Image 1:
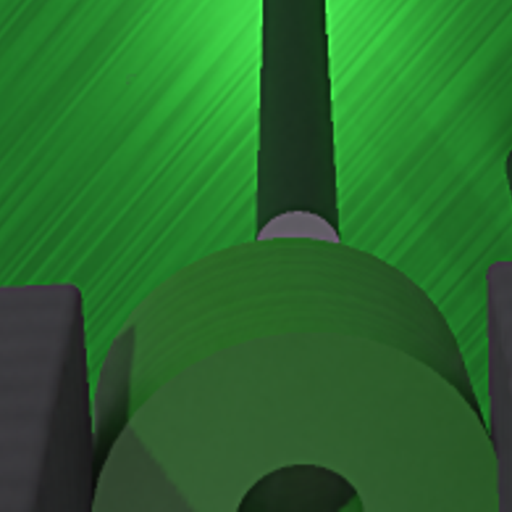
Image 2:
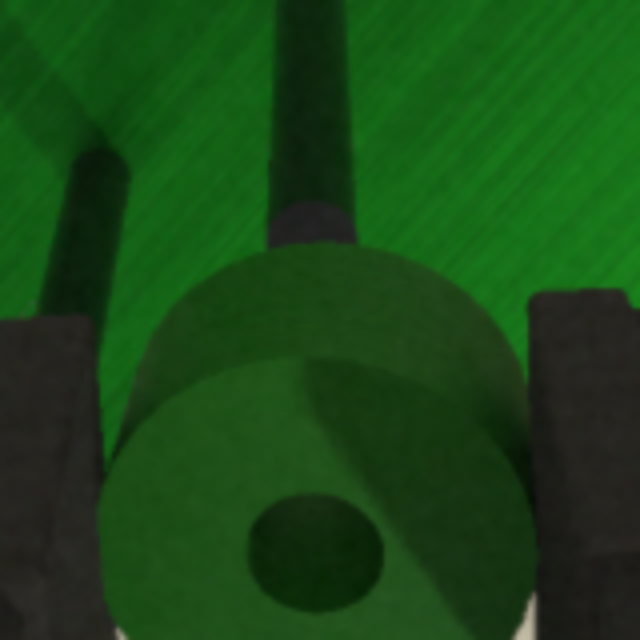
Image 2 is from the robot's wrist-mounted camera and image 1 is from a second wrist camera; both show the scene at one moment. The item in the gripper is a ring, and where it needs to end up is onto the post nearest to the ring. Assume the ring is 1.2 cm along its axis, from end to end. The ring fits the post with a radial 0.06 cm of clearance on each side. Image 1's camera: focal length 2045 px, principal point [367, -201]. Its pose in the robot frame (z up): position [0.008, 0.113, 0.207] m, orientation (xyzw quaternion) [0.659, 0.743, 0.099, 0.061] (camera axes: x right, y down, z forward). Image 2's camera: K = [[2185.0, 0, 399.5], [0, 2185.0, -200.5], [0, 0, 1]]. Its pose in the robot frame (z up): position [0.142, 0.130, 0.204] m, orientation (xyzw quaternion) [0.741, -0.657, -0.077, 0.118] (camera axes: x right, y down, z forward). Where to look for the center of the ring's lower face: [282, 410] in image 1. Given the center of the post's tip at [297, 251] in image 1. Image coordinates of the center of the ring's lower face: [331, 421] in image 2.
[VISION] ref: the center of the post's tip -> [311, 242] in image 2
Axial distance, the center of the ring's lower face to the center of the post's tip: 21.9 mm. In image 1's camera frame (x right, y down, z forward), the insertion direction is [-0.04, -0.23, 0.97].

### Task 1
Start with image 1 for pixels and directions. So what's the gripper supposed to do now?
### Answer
Tilt the ring's rear end 5° to the left, pivoting on its leading end. Move the ring 1.1 mm to the right. Then guide it straight on.

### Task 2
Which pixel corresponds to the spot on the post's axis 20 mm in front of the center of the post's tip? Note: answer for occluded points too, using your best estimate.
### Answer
[299, 393]

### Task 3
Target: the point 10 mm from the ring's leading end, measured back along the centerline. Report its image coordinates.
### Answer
[296, 500]

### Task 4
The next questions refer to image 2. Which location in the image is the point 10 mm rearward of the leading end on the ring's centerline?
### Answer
[318, 526]

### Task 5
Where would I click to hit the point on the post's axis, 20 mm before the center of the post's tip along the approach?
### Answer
[312, 404]

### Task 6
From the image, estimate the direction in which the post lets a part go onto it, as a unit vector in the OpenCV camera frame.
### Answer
[-0.04, -0.28, 0.96]

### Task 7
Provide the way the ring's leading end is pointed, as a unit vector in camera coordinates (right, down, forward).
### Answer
[0.04, -0.29, 0.96]

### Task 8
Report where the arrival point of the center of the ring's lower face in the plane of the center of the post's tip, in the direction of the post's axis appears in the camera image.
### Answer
[328, 241]

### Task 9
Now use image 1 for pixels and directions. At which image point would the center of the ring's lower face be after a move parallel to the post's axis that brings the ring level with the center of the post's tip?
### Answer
[282, 252]
